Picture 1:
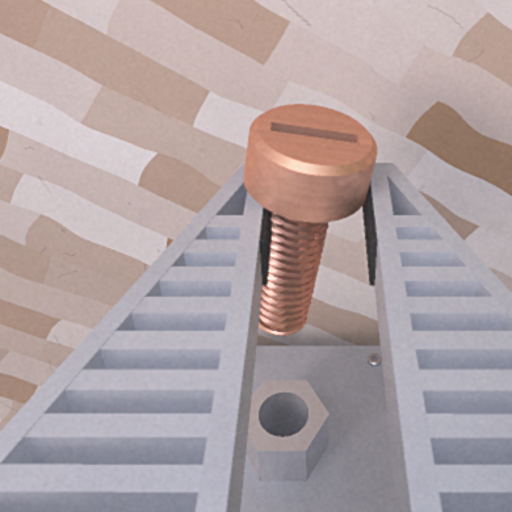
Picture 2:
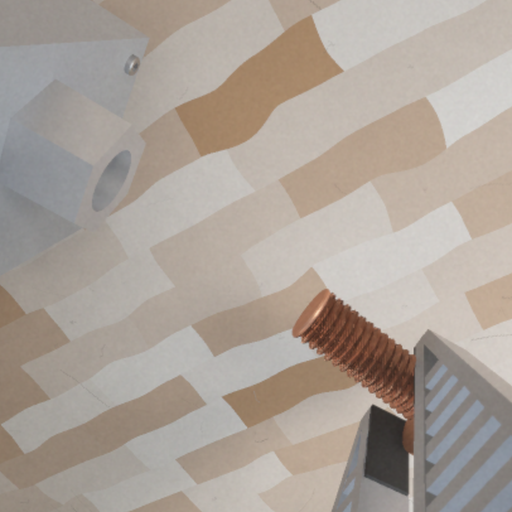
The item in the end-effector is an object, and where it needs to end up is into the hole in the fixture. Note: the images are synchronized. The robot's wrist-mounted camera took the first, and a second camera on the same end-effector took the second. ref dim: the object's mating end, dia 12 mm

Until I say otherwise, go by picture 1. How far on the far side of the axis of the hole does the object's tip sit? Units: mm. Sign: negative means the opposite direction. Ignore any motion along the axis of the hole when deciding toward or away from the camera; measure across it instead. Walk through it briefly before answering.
Picture 1: tip at (279, 315), hole at (283, 413)
Picture 2: tip at (308, 311), hole at (112, 181)
Let g be the gap along the axis, d the offset away from picture 1's camera, and s the offset to the right in picture 1
s ≈ 0.1 mm
In picture 1 it looks 19.4 mm out along the axis: 0.56 g + 0.83 d = 19.4
In picture 2 it looks 39.3 mm out along the axis: 0.96 g + 0.25 d + 0.15 s = 39.3
Solving: g = 42.3 mm, d = -5.1 mm
Answer: -5.1
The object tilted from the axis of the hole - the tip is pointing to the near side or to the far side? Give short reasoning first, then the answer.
If it were straight, the object would be seen about 42° from end-on
It's seen about 44° from end-on
Its tail end leans 44 - 42 = 2° to the far side, so its tip points to the near side
Answer: Near side
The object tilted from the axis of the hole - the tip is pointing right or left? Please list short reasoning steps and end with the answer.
Tip at (279, 315)
30 mm back along its center line: (301, 202)
If it were straight, that would be at (273, 204)
The difference has a component of 28.0 px right
At about 5.39 px/mm, that's 28.0 / 5.39 = 5.2 mm
Its tail end leans asin(5.2 / 30) = 10° that way, so its tip points left
Answer: Left
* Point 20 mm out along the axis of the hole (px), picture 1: (281, 363)
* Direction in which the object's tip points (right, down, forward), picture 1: [-0.17, 0.83, 0.53]
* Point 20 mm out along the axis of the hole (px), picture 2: (212, 238)
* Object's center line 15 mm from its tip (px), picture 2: (368, 355)
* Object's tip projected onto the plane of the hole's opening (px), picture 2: (96, 191)
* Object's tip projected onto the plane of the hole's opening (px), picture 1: (285, 433)
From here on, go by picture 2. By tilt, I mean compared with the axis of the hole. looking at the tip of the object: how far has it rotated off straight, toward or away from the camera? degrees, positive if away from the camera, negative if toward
-7°
